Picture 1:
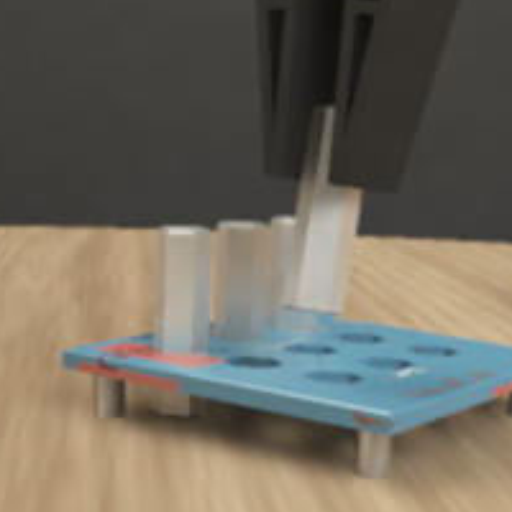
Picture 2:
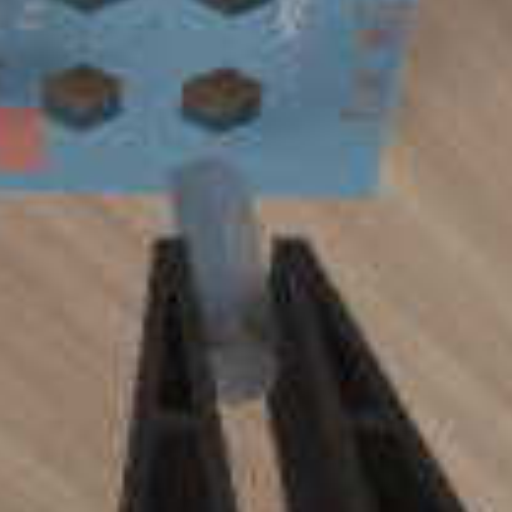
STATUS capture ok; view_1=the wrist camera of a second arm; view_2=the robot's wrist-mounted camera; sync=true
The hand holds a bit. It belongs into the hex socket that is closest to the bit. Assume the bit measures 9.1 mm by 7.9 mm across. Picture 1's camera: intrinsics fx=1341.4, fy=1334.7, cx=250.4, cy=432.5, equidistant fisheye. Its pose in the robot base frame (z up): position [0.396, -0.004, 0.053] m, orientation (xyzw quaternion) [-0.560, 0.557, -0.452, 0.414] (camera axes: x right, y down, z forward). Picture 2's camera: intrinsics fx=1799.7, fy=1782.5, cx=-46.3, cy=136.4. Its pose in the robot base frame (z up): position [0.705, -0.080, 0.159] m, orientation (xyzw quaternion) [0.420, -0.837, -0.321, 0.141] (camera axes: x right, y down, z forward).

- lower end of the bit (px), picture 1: (311,312)
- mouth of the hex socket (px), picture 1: (332,377)
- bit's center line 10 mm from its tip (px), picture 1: (322,246)
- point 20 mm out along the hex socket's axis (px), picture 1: (340,246)
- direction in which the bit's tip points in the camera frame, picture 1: [-0.16, 0.98, 0.12]
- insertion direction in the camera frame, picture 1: [-0.05, 0.97, 0.25]
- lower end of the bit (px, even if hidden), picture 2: (203,187)
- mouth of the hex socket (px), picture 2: (221,101)
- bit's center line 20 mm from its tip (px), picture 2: (224,302)
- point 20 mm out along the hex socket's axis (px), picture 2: (236,230)
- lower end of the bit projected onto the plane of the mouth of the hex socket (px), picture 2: (197,125)
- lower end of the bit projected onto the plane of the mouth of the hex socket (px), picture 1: (307,378)
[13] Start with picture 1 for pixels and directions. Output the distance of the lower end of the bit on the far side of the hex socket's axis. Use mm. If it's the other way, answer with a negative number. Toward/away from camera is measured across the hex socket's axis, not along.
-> -1.8
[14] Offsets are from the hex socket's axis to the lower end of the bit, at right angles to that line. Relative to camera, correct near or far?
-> Far
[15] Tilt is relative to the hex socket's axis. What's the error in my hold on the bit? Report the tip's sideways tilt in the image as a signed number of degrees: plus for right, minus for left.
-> -6°
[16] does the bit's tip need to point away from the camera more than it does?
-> yes
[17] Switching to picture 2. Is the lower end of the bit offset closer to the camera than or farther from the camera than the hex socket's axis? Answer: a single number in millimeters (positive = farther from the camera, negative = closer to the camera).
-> 3.1
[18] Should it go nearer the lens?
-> Yes
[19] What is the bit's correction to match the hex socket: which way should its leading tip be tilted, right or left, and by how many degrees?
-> Right, 2 degrees
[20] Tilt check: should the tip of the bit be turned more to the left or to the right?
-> right
